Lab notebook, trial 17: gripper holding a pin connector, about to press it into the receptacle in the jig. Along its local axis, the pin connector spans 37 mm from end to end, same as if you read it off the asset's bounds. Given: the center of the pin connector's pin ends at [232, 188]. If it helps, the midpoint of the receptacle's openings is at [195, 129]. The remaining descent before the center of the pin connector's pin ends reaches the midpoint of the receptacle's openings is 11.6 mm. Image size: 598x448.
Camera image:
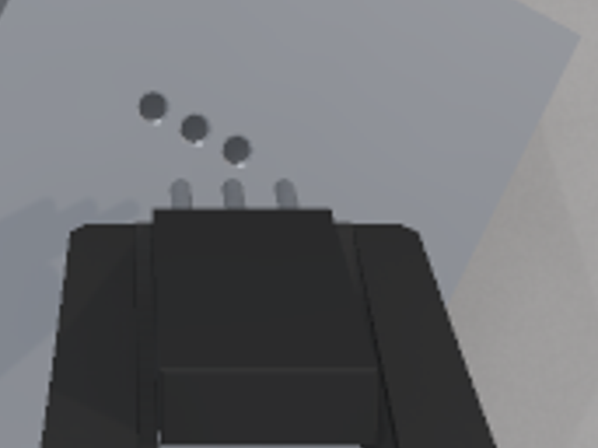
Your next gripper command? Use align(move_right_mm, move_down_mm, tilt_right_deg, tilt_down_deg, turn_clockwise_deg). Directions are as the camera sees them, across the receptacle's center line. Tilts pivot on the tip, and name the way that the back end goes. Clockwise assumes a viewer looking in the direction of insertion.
align(-1.5, -2.5, 8, -6, 29)
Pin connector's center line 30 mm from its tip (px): [259, 354]
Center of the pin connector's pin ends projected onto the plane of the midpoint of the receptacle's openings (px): [209, 153]
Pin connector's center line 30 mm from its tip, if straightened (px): [310, 311]
